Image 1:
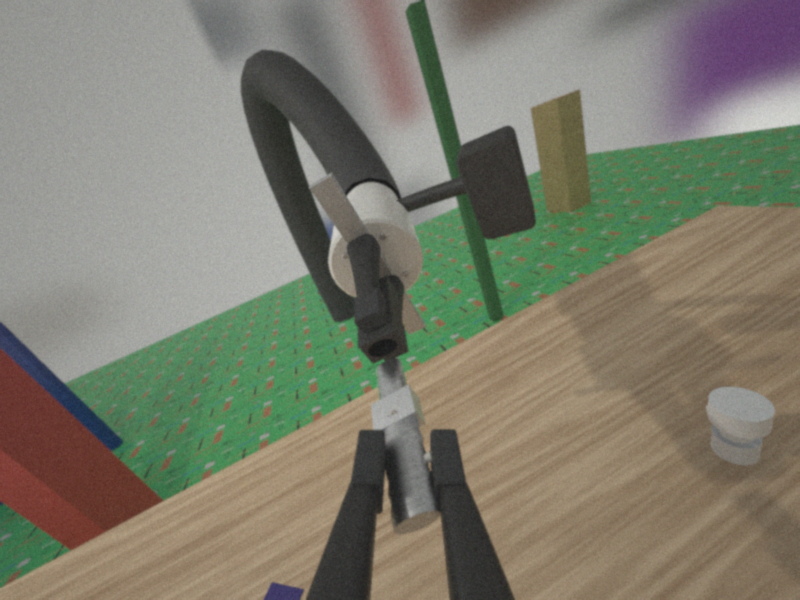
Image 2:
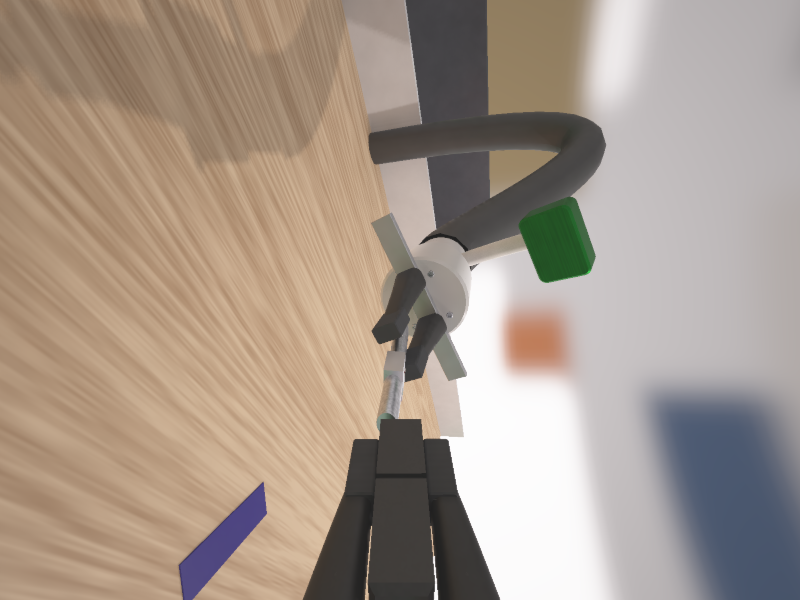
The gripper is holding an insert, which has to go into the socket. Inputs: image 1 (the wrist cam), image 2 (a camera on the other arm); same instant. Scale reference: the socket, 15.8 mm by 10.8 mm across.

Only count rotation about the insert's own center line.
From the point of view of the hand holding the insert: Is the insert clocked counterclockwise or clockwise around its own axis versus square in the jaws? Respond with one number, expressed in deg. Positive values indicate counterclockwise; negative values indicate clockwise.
29
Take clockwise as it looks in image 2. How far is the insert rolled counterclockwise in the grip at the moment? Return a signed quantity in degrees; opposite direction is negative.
-29
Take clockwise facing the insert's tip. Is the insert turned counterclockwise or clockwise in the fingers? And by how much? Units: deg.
29 degrees clockwise
